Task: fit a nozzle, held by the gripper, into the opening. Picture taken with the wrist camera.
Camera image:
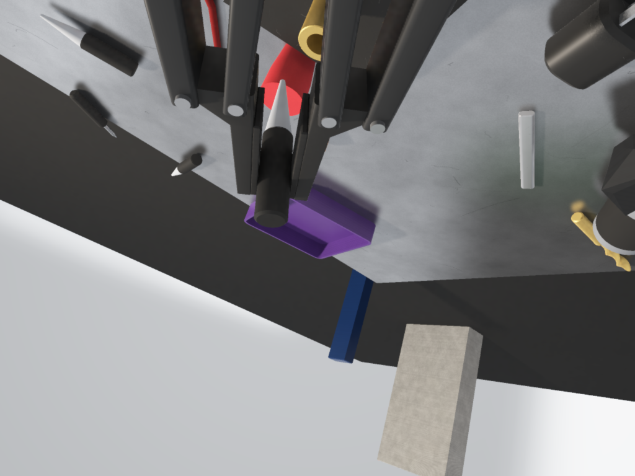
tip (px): (282, 81)
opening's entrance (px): (319, 44)
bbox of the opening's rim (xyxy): [306, 33, 331, 54]
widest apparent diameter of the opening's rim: 26 px
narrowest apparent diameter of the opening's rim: 19 px
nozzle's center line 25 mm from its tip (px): (279, 124)
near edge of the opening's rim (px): (323, 35)
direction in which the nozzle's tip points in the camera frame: [0.03, -0.90, 0.44]
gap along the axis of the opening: 27.1 mm
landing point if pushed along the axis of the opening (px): (300, 38)
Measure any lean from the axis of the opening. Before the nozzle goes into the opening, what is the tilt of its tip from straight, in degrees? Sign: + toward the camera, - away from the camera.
-8°
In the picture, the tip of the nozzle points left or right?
left
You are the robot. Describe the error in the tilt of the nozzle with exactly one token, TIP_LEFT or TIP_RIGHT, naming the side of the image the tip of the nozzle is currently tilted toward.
TIP_LEFT
